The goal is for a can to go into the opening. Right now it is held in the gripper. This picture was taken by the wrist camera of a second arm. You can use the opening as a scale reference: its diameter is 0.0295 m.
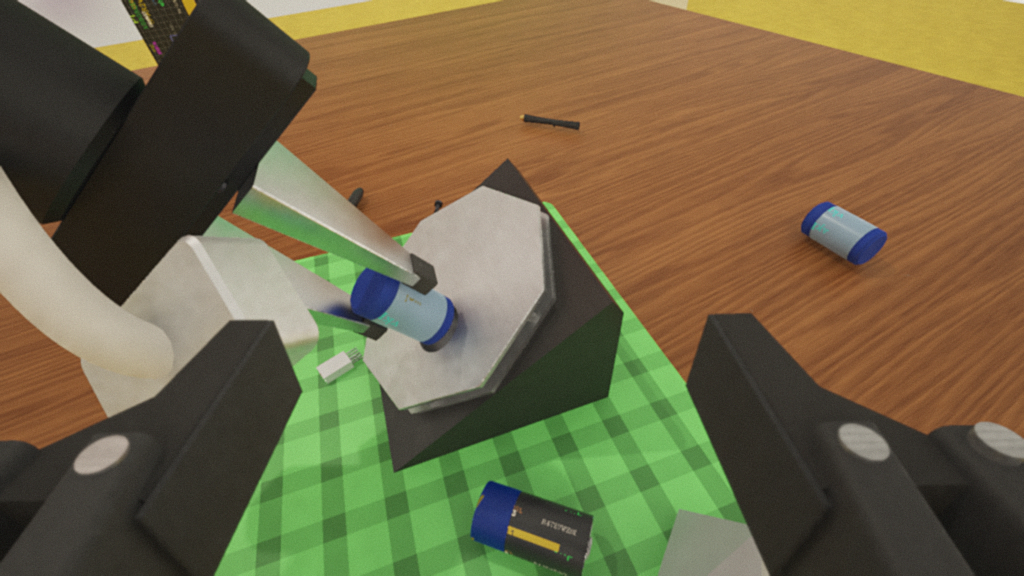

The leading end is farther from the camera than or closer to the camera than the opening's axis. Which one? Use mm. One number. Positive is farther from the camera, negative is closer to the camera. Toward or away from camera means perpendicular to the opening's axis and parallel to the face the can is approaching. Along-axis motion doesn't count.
1

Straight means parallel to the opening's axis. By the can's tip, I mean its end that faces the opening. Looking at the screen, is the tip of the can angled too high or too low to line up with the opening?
Too high

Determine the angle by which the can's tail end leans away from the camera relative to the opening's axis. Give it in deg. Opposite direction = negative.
3.3

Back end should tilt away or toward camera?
toward

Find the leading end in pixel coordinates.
(438, 321)

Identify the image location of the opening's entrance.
(438, 327)

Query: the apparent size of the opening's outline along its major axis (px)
54

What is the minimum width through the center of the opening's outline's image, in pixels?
33

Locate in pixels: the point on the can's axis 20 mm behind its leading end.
(410, 307)

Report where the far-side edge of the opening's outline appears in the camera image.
(424, 319)

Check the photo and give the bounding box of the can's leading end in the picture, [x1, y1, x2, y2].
[423, 301, 453, 342]

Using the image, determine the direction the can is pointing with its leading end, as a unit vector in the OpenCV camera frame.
[0.63, 0.42, 0.65]

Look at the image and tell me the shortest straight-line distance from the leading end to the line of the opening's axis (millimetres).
3
